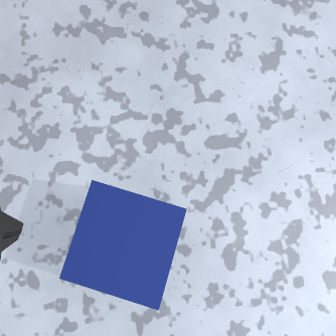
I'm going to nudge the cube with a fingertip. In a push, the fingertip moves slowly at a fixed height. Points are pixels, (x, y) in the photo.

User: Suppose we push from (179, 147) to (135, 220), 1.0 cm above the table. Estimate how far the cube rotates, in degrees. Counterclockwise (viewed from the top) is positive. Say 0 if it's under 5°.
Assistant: 0
